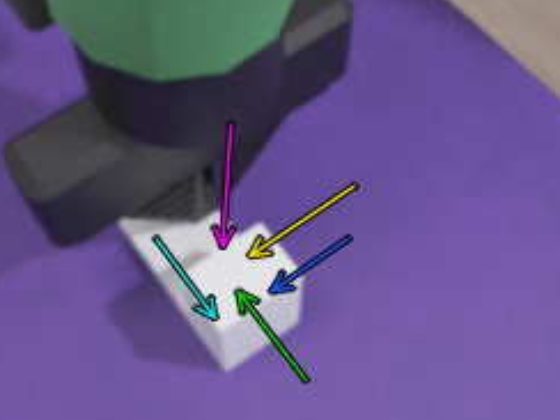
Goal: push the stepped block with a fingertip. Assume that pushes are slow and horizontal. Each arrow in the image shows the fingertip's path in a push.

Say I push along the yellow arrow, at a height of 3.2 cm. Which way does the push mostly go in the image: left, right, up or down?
left

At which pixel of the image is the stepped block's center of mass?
(225, 283)

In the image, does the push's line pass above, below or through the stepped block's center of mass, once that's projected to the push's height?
Through it

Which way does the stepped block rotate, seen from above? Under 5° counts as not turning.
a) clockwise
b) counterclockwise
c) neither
c
